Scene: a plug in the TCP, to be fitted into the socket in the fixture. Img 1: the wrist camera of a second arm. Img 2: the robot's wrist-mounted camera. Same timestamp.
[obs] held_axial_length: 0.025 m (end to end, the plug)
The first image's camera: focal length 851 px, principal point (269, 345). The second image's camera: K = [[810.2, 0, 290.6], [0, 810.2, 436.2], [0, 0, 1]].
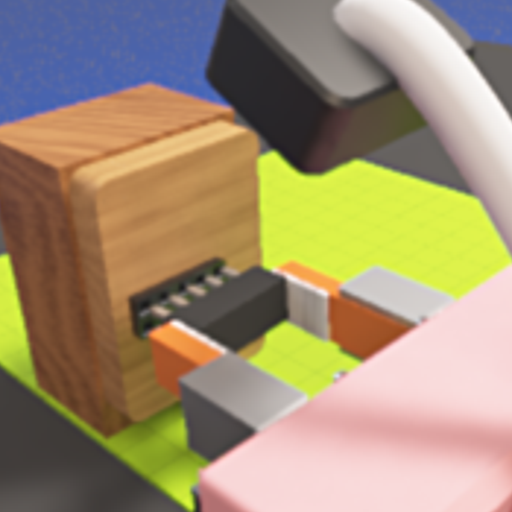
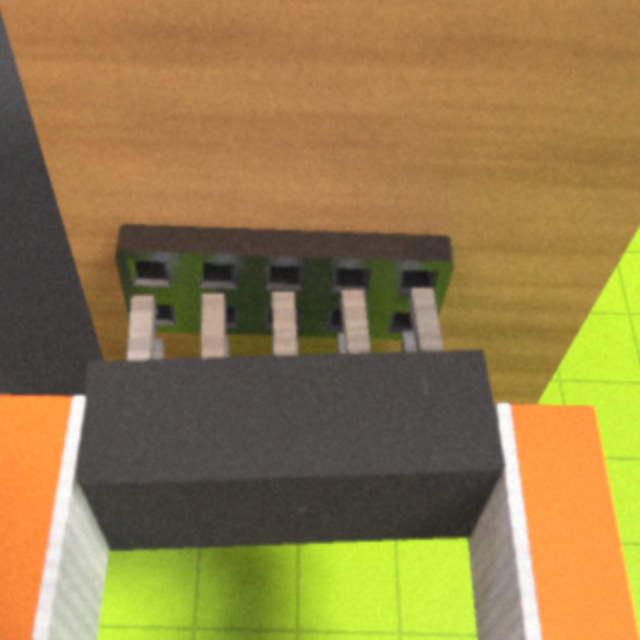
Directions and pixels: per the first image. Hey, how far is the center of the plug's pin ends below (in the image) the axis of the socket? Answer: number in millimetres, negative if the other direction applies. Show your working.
Leading end at (192, 300), socket at (184, 299)
Gap along the axis ≈ 4.1 mm
Pushed straight in, it lands at (184, 296)
Its miss has a component of 2.3 px toward the top of the picture
Scale that way ≈ 2.94 px/mm
Offset = 2.3 / 2.94 = 0.8 mm
Answer: -0.8

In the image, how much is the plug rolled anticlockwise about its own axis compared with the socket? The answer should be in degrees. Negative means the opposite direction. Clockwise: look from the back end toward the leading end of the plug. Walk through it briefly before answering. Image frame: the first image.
Across its leading end, its midline runs from (190, 287) to (193, 313)
Matched to the socket, that would run from (190, 287) to (193, 314)
So it's rolled about 1° anticlockwise
Answer: 1

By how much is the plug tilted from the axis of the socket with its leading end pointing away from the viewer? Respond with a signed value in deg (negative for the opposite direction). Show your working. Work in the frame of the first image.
If it were straight, the plug would be seen about 46° from end-on
It's seen about 48° from end-on
Its back end leans 48 - 46 = 2° away from the viewer, so its leading end points toward the viewer
Answer: -2

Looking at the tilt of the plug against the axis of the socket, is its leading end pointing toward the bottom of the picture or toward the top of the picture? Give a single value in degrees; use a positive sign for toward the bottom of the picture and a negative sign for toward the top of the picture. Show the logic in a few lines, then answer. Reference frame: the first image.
Leading end at (192, 300)
20 mm back along its center line: (234, 319)
If it were straight, that would be at (231, 322)
The difference has a component of 3.7 px toward the top of the picture
At about 3.1 px/mm, that's 3.7 / 3.1 = 1.2 mm
Its back end leans asin(1.2 / 20) = 3° that way, so its leading end points toward the bottom of the picture
Answer: 3
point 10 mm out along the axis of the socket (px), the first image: (203, 309)
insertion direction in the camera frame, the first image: [-0.70, -0.38, 0.61]
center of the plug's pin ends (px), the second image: (283, 320)
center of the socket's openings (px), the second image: (283, 299)
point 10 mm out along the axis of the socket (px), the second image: (281, 366)
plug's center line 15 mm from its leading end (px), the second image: (288, 427)
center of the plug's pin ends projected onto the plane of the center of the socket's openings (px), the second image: (283, 293)
